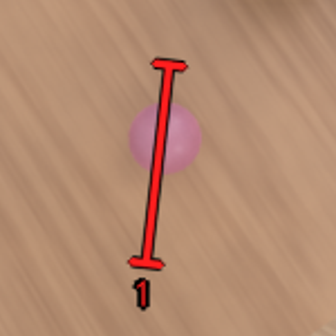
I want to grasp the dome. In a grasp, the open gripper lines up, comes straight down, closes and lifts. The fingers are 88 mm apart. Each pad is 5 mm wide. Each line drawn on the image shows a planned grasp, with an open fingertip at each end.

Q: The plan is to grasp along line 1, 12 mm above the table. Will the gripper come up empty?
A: Yes.
